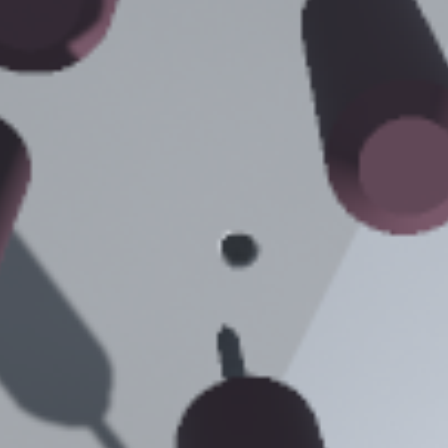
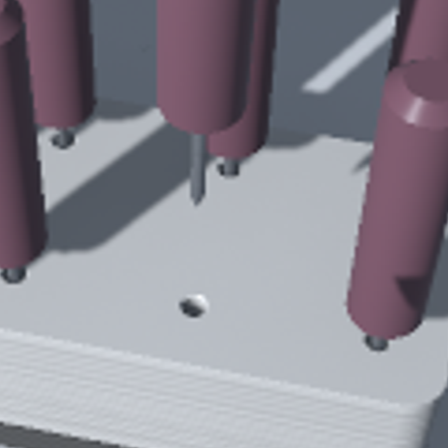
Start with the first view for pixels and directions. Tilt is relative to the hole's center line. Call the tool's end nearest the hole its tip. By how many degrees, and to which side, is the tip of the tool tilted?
4° to the left
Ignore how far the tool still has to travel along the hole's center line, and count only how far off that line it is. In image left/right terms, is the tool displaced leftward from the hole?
Yes
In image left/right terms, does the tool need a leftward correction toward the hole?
No
